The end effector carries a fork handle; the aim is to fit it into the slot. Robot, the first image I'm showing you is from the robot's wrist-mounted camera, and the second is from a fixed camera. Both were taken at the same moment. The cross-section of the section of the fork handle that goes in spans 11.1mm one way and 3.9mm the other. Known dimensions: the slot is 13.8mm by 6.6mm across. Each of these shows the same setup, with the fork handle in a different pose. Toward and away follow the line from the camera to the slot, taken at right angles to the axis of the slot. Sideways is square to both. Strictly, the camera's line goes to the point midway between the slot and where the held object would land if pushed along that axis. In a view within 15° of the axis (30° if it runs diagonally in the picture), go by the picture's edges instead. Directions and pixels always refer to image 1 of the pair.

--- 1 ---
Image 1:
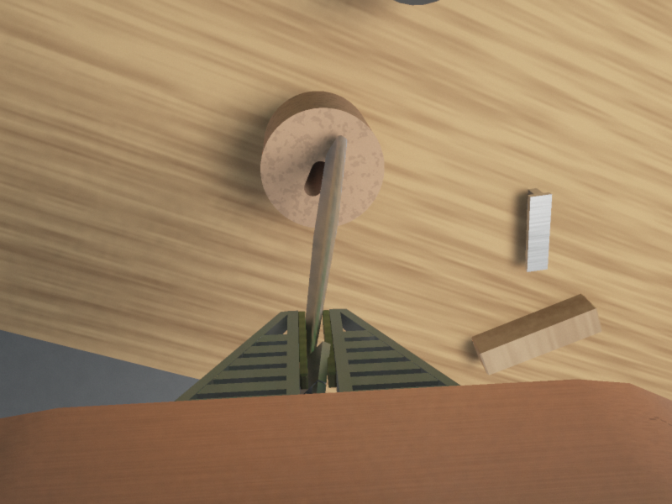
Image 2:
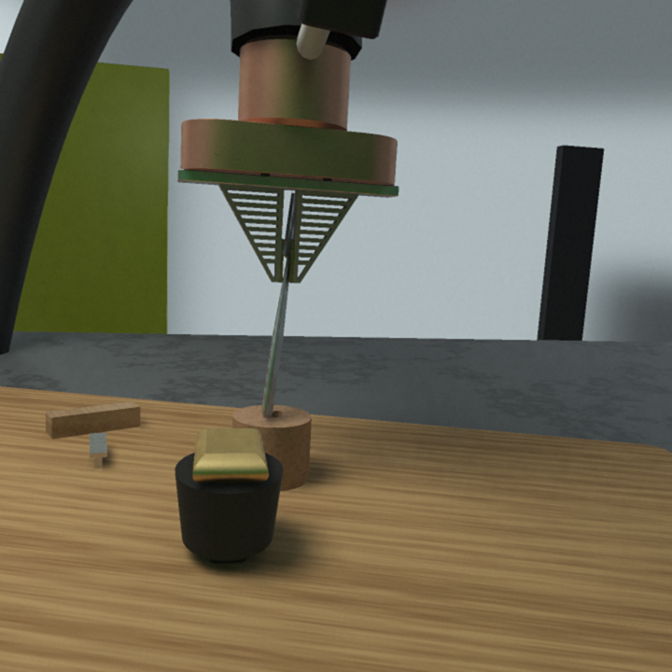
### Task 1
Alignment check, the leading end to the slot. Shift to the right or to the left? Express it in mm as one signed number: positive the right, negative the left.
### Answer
-10.4
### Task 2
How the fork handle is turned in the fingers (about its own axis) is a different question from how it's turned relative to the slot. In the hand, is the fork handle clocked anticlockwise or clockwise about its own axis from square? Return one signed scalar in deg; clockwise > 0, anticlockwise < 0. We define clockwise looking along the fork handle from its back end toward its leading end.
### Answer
28
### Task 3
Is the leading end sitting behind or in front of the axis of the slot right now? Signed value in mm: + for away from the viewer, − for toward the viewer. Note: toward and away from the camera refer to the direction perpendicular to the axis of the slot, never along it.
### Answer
-11.7
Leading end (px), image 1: x=337, y=142
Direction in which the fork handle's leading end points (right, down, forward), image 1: [0.08, -0.70, 0.71]
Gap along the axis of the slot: 2.0 mm

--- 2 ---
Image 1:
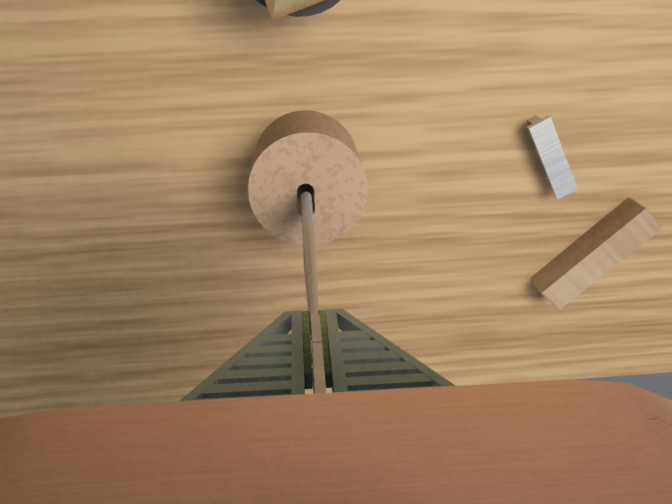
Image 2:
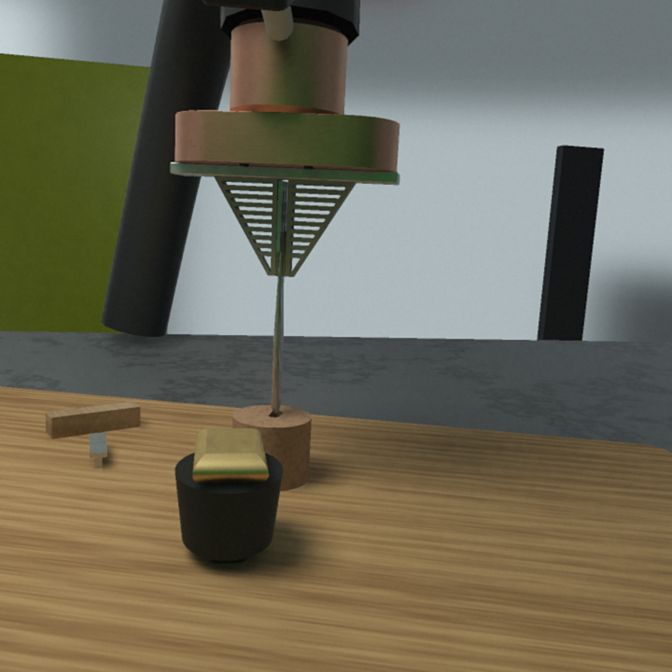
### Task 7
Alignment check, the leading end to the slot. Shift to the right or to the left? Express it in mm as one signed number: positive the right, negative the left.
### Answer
0.0
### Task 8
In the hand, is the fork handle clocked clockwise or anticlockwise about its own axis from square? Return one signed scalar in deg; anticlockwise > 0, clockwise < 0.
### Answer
0
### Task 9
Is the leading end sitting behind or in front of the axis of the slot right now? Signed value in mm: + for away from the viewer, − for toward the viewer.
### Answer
0.0
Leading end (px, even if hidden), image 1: x=306, y=202
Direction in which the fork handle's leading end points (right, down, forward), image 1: [-0.07, -0.44, 0.89]
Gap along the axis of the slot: 1.3 mm

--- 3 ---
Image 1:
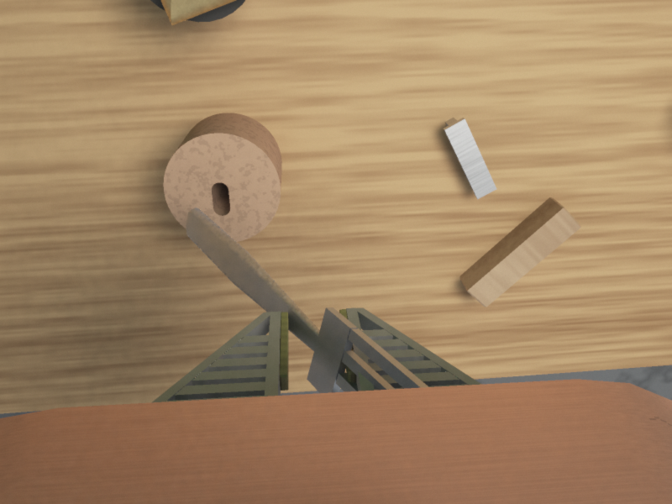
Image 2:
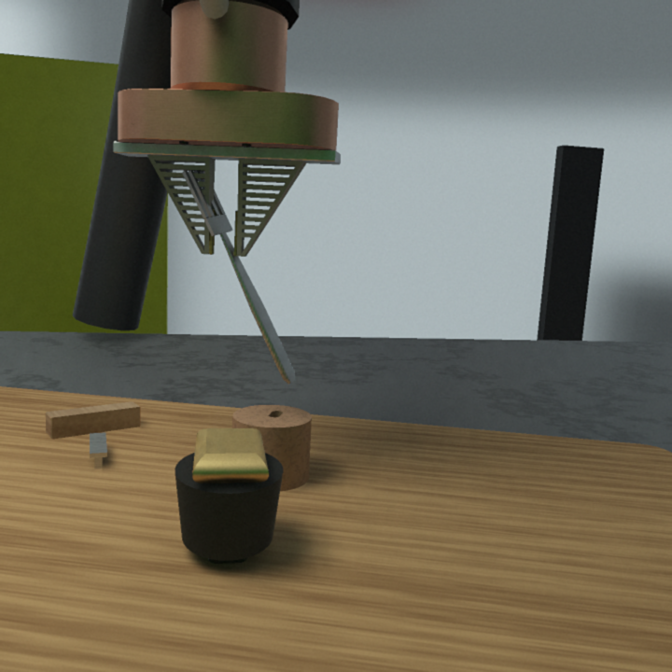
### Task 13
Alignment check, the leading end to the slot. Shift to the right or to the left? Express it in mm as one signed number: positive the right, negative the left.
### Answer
8.0
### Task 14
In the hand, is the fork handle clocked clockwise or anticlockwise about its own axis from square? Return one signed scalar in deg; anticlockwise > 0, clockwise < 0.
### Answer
-18
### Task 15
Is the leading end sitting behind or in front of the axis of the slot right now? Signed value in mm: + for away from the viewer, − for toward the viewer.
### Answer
3.7
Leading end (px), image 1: x=190, y=219
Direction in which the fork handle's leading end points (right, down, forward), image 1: [-0.53, -0.36, 0.77]
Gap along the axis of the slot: 19.9 mm

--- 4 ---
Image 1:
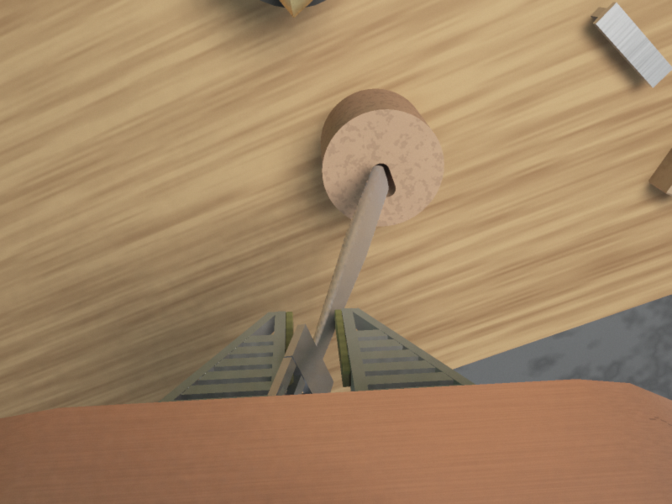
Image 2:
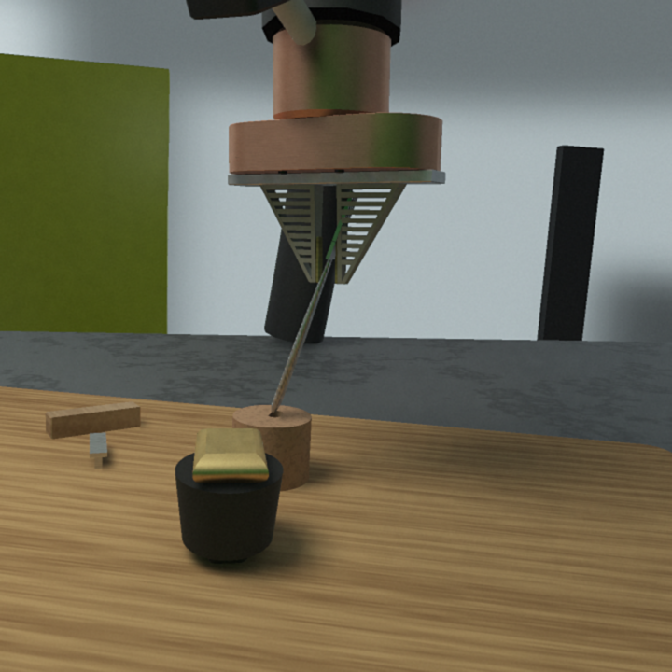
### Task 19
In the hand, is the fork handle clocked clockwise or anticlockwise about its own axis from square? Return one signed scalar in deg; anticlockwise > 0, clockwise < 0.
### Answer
21
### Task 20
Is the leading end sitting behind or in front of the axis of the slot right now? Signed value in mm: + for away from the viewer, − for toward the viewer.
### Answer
-3.7
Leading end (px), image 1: x=382, y=174
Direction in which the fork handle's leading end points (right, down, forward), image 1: [0.23, -0.56, 0.79]
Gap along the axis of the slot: 3.0 mm

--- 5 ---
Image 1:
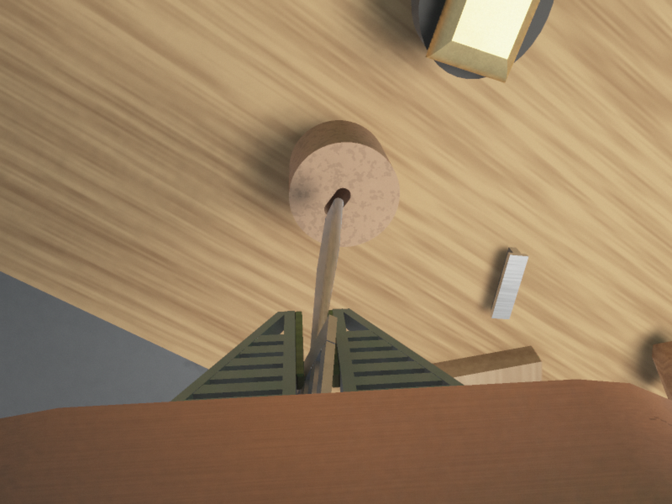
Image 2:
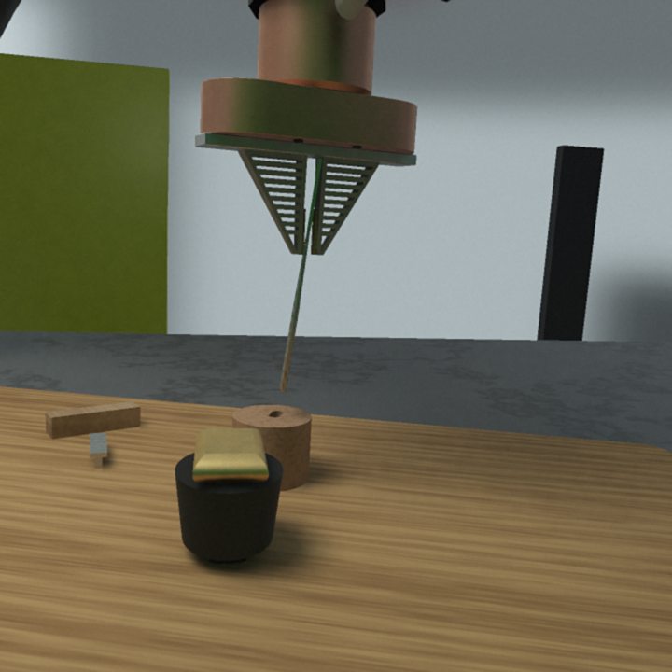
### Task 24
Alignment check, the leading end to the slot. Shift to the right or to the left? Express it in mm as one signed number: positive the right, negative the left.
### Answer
1.4
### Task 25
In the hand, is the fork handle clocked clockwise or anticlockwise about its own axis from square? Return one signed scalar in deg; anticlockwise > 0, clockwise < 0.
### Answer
-25
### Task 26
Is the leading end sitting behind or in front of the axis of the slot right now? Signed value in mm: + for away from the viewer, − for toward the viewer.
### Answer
-4.1
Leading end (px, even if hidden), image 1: x=334, y=207
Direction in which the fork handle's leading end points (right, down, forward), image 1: [0.04, -0.42, 0.91]
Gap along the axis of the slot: 14.5 mm

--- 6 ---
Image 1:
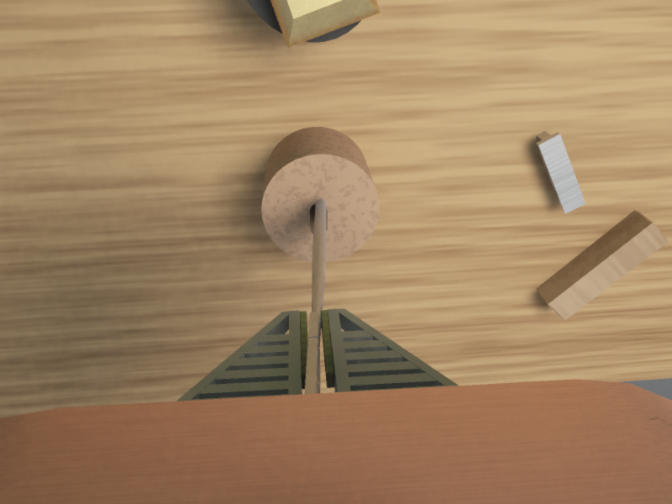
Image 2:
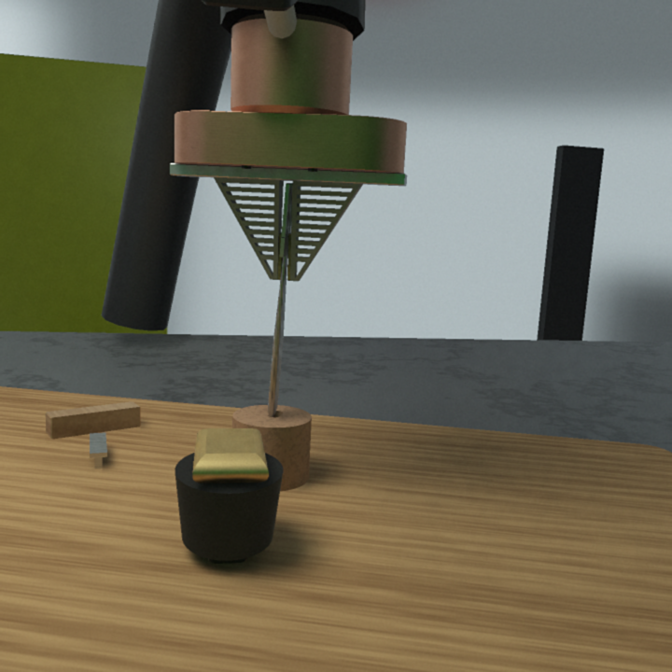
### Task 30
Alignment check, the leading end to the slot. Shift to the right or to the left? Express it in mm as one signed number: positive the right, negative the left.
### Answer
-1.5
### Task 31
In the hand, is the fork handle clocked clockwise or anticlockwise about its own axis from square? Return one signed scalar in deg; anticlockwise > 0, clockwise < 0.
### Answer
0
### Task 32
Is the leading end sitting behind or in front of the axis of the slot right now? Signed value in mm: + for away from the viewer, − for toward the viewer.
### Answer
-4.4
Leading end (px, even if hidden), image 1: x=321, y=209
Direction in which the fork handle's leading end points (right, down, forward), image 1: [-0.01, -0.41, 0.91]
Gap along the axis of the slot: 0.4 mm
